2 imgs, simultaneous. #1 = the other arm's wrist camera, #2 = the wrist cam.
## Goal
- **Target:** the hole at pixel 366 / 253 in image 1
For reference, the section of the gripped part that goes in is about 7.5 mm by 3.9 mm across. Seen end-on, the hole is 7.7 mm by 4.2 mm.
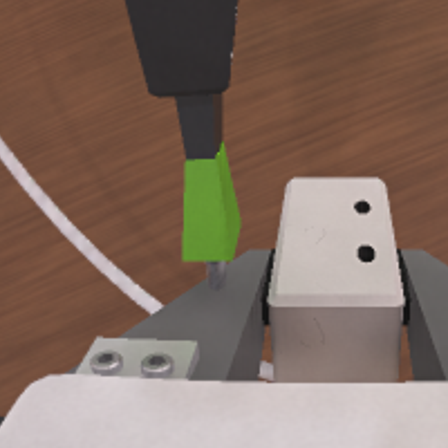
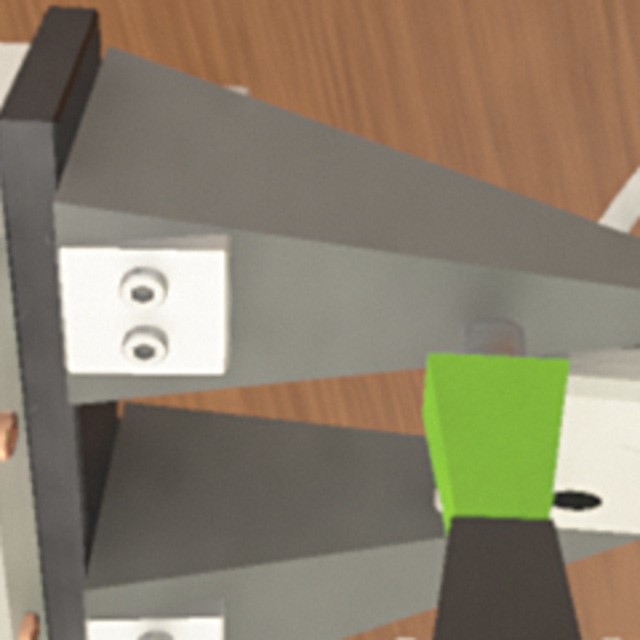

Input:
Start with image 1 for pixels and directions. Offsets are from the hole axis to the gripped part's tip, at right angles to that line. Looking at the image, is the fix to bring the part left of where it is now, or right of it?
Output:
The fix is to bring it right.
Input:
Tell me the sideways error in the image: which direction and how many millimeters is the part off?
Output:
Left, 31.6 mm
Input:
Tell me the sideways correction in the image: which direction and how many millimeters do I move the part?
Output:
Right, 31.6 mm
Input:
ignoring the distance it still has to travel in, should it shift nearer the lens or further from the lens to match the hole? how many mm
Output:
further from the lens, 12.1 mm
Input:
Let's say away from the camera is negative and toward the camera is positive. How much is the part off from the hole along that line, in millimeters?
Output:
+12.1 mm
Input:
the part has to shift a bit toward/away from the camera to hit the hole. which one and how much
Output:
away, 12.1 mm
